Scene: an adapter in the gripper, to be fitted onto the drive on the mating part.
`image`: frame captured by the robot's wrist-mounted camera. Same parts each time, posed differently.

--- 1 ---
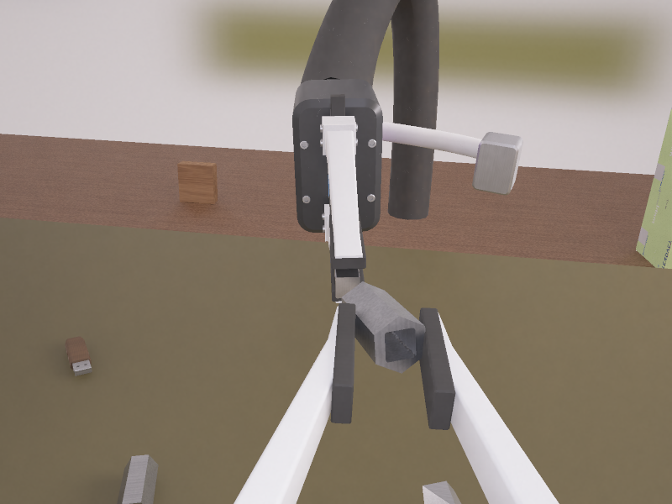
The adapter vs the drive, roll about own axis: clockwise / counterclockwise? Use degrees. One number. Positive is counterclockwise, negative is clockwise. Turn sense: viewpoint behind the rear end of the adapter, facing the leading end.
1
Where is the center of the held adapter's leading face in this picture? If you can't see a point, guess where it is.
(363, 305)
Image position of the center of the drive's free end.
(347, 287)
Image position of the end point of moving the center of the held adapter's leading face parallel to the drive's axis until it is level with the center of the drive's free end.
(361, 285)
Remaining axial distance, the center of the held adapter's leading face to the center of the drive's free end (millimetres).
14.3 mm

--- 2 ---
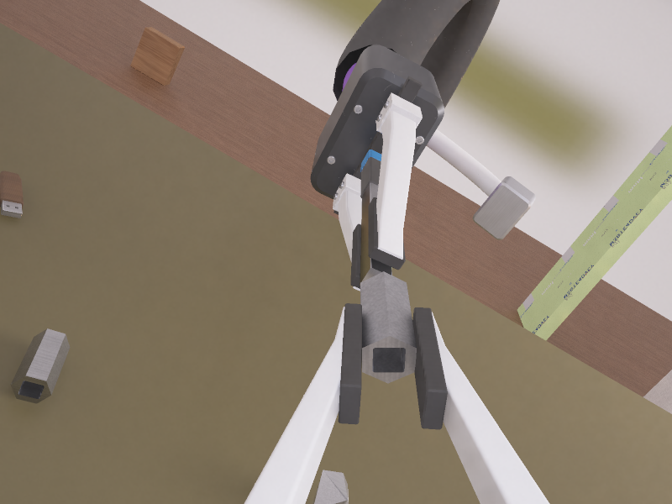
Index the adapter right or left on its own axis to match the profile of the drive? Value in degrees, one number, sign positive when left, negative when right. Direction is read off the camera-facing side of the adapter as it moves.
-27
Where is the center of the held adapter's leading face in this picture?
(383, 293)
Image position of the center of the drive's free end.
(376, 281)
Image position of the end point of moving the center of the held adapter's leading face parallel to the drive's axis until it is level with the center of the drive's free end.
(382, 276)
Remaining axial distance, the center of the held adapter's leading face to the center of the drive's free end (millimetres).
10.6 mm
